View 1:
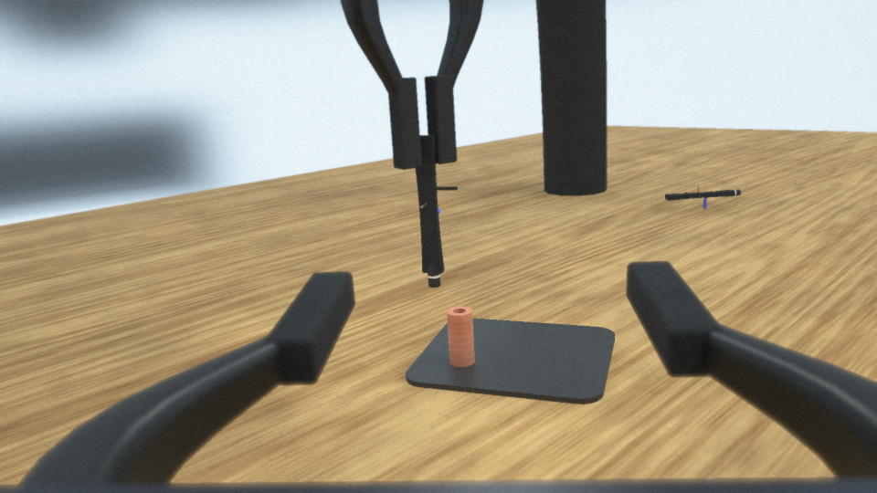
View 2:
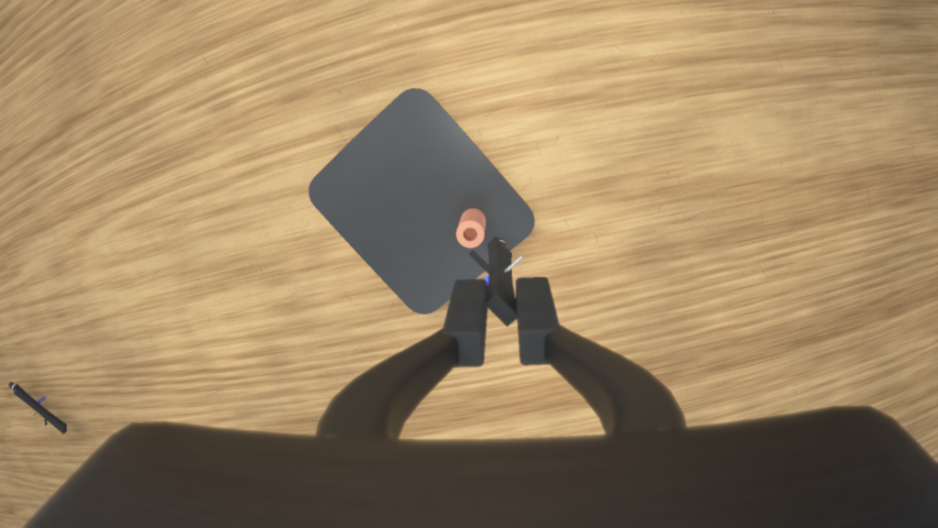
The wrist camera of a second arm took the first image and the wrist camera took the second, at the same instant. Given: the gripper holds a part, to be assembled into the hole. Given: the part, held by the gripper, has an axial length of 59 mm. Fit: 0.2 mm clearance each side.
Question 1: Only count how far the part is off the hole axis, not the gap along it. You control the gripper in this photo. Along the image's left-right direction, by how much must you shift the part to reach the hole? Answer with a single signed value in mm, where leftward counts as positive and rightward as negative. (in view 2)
+10.9 mm
